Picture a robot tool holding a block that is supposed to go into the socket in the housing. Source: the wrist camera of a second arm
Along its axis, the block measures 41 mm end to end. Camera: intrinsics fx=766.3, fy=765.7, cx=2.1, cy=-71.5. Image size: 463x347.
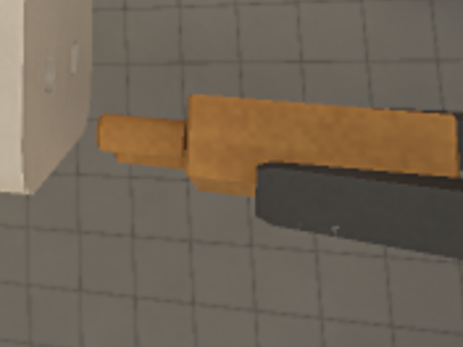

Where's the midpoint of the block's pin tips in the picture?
[108, 138]
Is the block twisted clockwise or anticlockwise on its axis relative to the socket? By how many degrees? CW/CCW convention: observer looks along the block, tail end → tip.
Clockwise, 21°
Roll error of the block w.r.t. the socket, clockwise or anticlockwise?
Clockwise
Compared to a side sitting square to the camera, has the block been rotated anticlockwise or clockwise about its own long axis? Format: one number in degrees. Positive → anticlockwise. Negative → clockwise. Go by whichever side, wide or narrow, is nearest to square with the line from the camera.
-6
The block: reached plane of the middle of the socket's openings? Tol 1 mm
No
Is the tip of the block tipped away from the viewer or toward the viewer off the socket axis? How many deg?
0°
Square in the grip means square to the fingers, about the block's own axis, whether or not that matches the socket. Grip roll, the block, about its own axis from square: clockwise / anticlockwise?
Clockwise
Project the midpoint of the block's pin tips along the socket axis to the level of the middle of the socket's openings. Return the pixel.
[59, 134]
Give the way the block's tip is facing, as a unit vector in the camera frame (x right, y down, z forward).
[-0.95, -0.02, 0.30]
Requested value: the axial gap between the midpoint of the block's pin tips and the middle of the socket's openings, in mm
7.1 mm
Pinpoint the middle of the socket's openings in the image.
[62, 66]
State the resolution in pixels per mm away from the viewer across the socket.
1.5
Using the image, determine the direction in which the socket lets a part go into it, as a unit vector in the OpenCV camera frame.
[-0.95, -0.02, 0.30]
